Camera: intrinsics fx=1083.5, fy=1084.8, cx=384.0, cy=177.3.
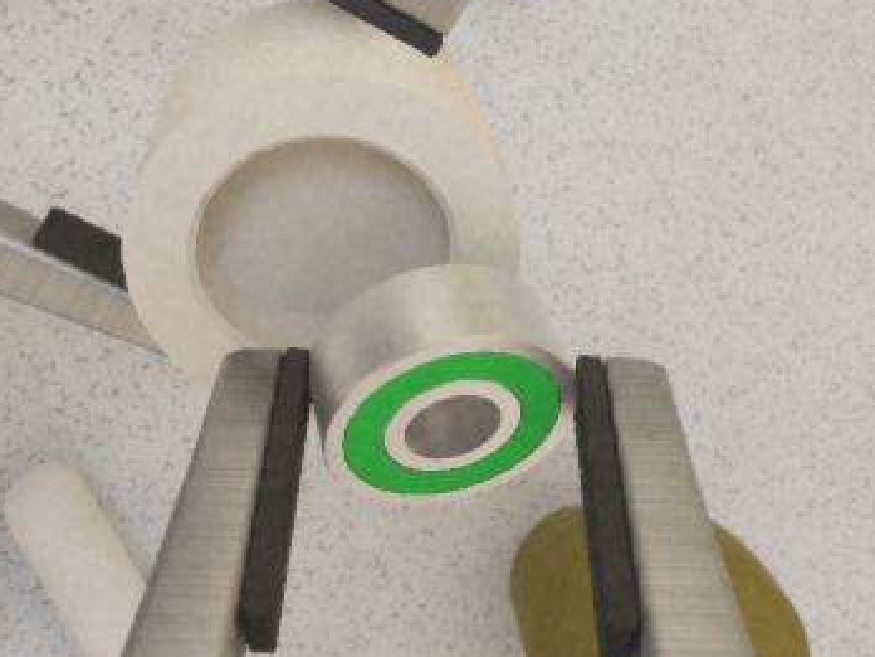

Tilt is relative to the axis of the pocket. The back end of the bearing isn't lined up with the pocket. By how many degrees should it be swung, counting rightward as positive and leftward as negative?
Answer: -8°
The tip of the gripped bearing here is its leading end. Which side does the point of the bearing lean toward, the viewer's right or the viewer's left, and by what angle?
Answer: The viewer's left, 8°
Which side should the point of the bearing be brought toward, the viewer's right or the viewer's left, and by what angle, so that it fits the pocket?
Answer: The viewer's right, 8°
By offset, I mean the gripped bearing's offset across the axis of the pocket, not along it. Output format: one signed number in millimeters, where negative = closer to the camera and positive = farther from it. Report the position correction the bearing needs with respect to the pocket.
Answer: -10
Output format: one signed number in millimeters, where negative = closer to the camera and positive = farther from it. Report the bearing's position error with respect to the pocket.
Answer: 10
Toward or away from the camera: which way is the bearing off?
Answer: Away from the camera
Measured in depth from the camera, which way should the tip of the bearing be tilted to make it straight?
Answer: Away from the camera
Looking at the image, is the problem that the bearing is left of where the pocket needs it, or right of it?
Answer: It's right of it.
